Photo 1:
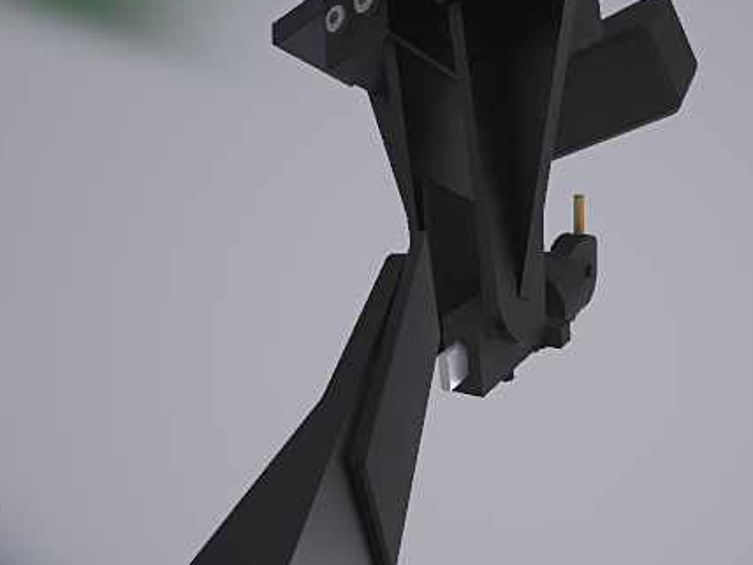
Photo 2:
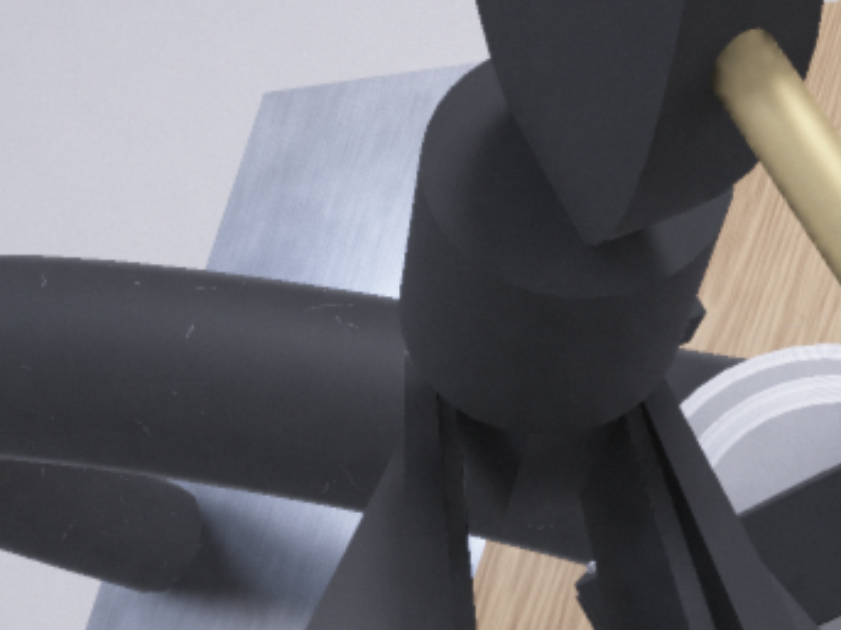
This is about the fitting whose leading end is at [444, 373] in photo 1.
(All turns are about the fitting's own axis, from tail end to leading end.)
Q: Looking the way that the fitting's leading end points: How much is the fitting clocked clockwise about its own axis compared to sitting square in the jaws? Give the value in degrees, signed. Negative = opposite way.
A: -21.8
